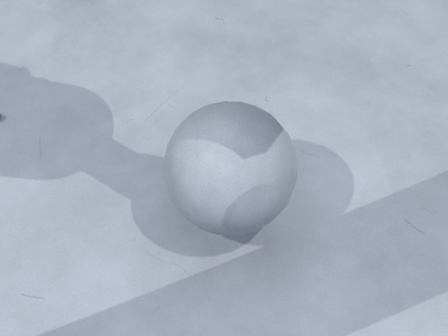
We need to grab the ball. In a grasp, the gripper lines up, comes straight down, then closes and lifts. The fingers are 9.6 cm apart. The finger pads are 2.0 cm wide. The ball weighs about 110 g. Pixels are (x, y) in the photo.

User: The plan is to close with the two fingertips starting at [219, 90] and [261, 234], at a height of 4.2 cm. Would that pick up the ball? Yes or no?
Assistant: Yes
